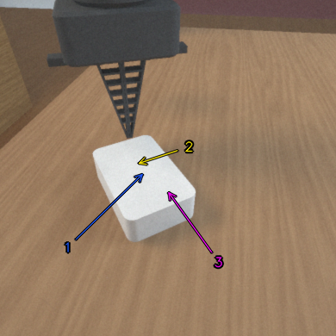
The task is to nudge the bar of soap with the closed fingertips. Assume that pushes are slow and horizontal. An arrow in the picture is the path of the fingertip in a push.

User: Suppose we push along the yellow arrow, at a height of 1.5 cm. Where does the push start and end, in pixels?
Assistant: From (177, 150) to (139, 163)

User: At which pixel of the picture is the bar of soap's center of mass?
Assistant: (140, 181)

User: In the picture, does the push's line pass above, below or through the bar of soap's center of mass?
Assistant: Above it

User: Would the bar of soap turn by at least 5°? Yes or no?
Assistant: Yes
